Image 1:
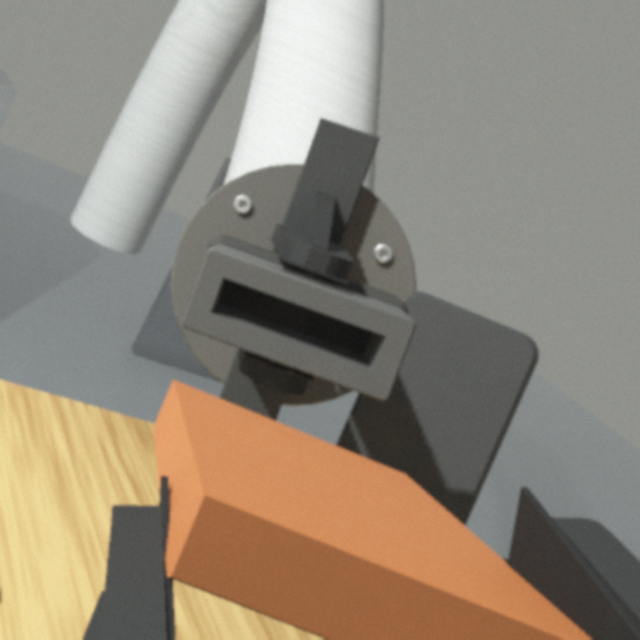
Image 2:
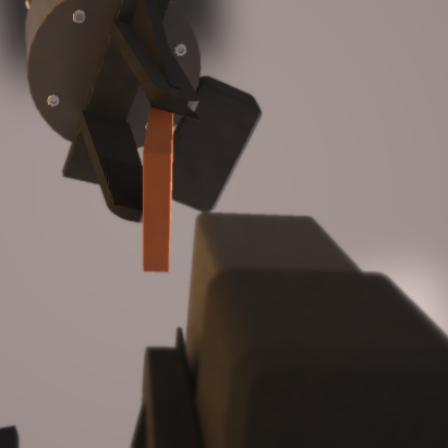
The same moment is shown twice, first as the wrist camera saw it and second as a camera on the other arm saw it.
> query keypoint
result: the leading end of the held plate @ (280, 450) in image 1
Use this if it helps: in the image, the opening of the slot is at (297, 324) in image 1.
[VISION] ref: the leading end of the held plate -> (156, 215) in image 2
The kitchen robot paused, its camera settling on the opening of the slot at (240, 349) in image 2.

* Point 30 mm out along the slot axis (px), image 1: (300, 349)
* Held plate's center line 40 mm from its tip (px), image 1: (363, 574)
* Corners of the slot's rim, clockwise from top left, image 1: (223, 277), (385, 336), (372, 371), (210, 312)
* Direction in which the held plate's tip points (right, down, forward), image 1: [-0.05, -0.01, 1.00]
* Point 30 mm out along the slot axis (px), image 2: (210, 263)
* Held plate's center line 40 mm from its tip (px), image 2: (161, 153)
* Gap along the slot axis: 57.2 mm
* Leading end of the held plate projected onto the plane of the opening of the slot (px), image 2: (179, 348)
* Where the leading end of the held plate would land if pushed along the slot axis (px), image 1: (280, 367)

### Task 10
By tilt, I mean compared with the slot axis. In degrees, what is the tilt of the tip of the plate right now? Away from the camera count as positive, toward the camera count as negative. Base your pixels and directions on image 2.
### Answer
+6.4°

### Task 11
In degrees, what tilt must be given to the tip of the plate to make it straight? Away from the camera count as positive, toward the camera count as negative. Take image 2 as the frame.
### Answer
-6.4°

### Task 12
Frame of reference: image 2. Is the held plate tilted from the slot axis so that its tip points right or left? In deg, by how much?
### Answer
Left, 7.3°

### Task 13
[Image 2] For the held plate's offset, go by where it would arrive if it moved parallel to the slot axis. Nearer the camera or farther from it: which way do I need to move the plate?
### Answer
Farther from it.

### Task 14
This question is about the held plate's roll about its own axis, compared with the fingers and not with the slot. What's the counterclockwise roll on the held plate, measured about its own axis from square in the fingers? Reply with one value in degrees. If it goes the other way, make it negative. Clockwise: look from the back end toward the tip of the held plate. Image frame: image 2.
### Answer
-20.0

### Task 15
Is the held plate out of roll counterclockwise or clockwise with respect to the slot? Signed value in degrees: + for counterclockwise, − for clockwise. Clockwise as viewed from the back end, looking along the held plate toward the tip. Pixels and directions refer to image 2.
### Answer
-3.1

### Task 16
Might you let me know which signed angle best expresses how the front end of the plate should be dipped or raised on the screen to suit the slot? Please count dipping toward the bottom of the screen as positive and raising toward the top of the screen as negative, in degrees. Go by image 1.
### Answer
-1.9°

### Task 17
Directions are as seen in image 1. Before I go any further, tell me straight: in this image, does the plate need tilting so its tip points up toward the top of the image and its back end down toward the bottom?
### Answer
Yes

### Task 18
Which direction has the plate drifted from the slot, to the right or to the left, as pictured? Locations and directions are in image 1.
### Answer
It has drifted to the left.

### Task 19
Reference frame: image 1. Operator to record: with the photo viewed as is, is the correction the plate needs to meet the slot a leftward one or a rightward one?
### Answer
Rightward
